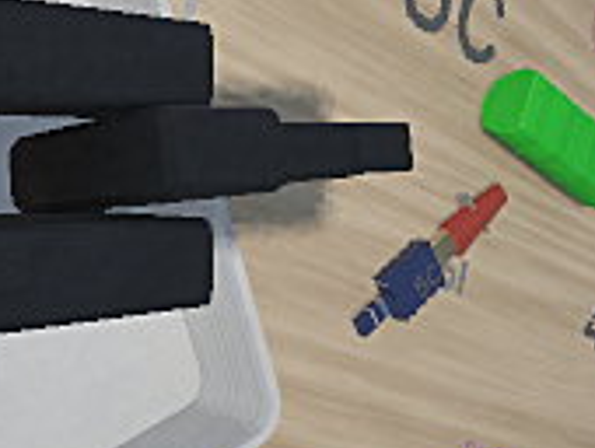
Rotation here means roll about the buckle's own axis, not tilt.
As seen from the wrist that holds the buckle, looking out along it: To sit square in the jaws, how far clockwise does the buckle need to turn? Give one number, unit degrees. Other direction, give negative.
+6

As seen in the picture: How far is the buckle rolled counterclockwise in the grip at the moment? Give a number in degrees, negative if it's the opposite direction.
+6

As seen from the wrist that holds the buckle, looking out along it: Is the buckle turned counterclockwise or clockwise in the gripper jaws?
Counterclockwise
